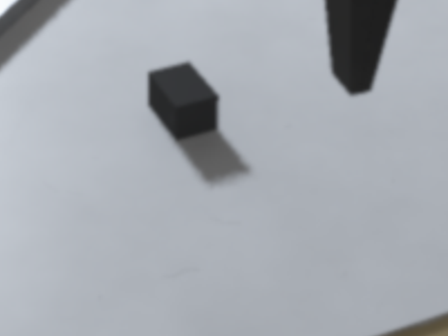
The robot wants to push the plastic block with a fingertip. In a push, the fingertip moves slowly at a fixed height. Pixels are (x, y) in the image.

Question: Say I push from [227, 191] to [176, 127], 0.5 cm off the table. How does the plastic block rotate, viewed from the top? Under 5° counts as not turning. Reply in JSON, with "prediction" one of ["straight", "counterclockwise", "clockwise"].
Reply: {"prediction": "clockwise"}
